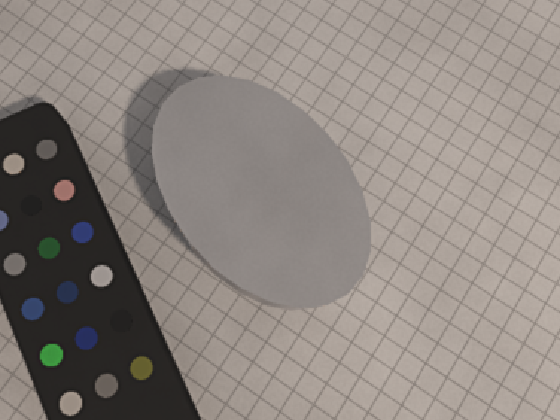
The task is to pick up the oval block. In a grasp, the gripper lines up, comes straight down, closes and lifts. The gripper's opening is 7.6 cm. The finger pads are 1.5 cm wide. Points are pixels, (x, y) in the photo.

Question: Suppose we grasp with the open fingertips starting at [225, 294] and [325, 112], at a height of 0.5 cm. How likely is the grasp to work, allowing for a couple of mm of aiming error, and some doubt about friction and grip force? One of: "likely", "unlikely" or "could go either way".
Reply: likely
